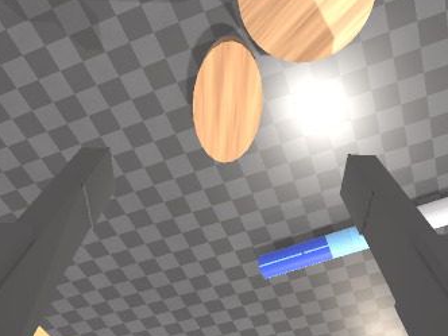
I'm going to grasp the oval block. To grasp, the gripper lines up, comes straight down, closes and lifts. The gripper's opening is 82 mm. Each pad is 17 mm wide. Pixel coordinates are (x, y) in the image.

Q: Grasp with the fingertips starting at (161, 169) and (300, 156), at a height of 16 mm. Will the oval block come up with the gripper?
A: No
